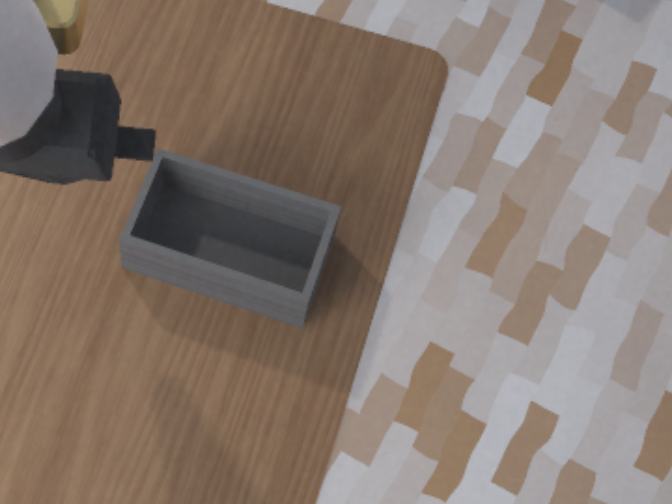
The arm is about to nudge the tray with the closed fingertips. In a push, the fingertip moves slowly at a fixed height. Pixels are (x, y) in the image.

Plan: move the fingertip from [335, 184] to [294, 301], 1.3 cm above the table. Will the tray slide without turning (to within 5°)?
No
